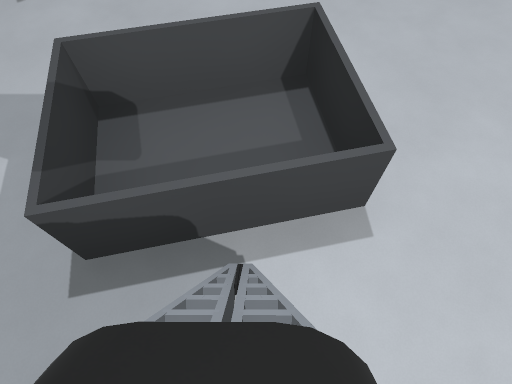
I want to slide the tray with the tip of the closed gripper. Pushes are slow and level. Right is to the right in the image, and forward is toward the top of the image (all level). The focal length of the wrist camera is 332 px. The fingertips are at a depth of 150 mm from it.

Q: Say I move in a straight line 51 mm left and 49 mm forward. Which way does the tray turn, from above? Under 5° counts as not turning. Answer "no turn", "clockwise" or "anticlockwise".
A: clockwise
